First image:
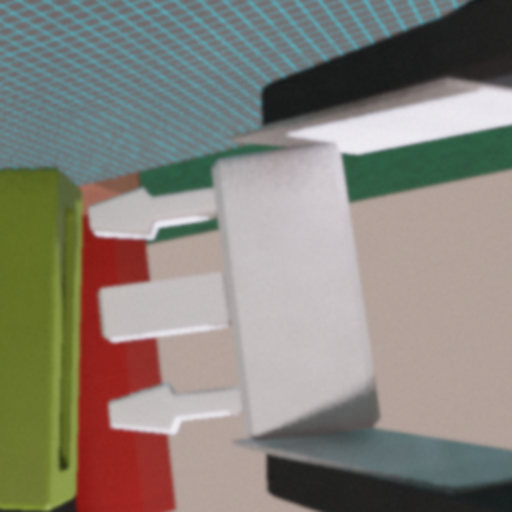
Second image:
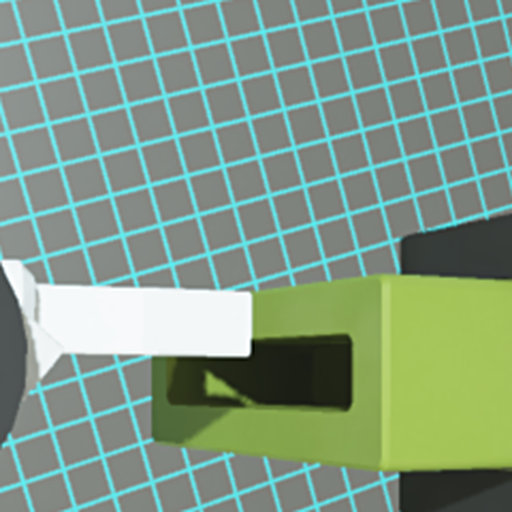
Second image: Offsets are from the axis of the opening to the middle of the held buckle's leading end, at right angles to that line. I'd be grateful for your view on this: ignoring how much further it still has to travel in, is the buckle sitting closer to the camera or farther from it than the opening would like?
farther
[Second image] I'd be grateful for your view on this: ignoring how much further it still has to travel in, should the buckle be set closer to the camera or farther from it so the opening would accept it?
closer
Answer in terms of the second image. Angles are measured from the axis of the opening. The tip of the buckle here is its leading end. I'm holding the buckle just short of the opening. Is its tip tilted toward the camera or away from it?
Toward the camera.
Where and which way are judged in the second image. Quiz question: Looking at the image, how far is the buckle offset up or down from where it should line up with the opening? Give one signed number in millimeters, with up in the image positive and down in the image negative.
+4 mm
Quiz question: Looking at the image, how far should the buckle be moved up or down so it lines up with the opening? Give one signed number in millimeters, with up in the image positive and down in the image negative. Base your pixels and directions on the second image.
-4 mm
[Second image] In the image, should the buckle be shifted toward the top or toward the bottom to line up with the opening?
Toward the bottom
